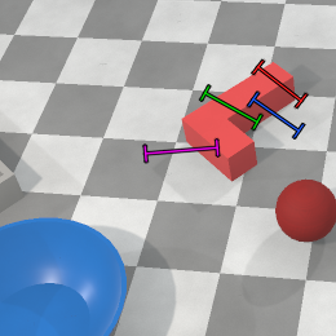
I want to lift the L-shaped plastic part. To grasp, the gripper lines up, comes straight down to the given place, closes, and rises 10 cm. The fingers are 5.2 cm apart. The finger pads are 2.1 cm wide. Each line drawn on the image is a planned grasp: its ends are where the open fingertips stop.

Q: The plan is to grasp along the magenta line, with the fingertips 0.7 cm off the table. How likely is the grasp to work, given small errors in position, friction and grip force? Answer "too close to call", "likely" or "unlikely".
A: unlikely
